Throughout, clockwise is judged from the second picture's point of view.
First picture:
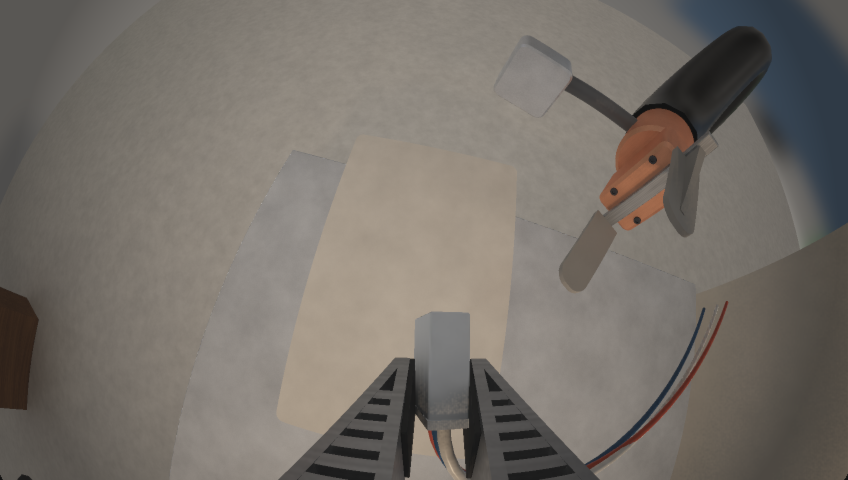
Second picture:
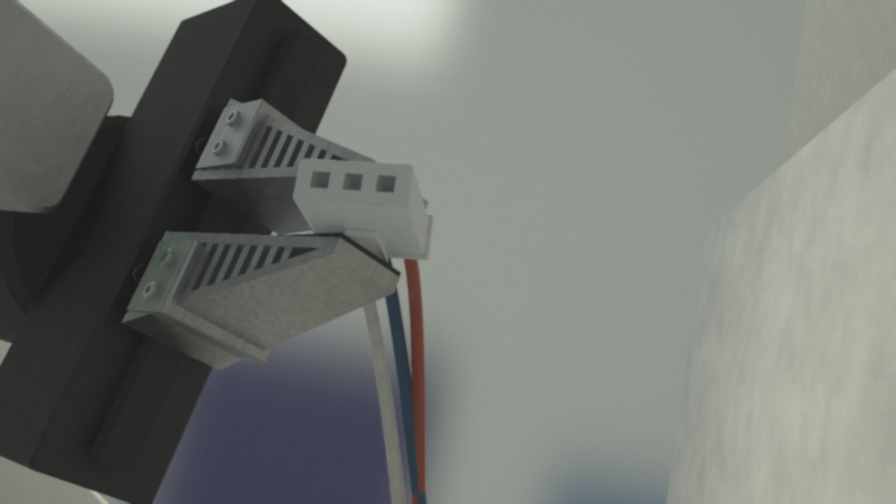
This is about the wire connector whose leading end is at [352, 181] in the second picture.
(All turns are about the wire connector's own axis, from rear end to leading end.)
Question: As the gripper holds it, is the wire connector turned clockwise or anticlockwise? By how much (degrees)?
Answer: 12 deg anticlockwise
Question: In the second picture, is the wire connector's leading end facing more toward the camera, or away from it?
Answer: Toward
